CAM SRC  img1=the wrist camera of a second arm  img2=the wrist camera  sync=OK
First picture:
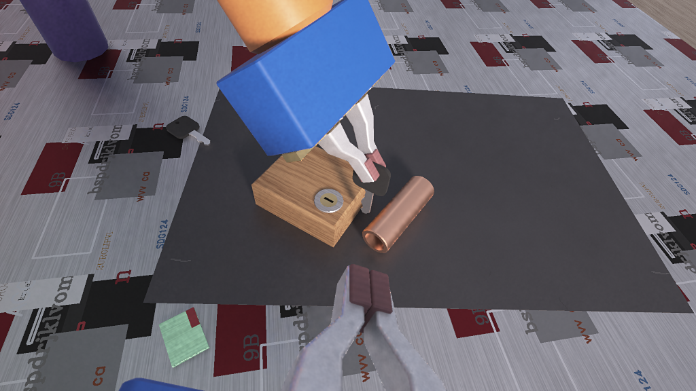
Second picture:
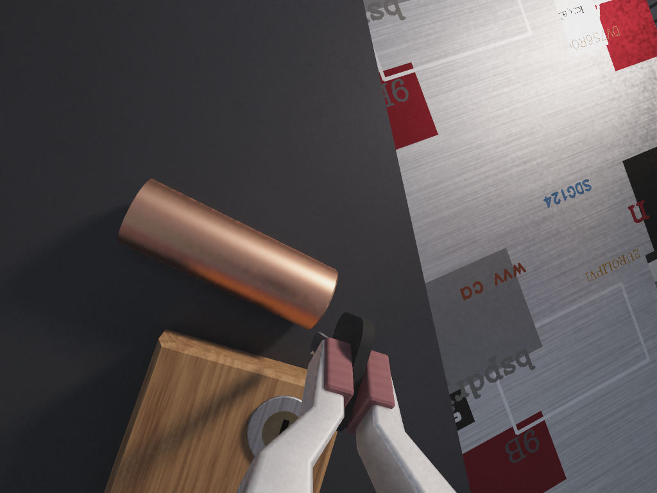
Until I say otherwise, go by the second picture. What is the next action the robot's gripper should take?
Shift the held item 9 mm left and 30 mm down in the image. Then guide it straight in.
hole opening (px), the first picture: (328, 200)
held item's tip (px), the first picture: (364, 212)
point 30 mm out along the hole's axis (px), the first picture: (330, 175)
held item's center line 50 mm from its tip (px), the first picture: (372, 166)
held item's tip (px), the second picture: (314, 343)
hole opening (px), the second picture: (282, 432)
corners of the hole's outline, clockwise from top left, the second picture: (283, 419), (289, 420), (281, 445), (275, 444)
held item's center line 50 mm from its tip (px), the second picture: (352, 376)
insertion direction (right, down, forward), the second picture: [-0.24, 0.05, 0.97]
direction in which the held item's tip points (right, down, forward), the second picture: [-0.20, 0.05, 0.98]
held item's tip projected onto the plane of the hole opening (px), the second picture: (310, 340)
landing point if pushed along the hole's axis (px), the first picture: (363, 217)
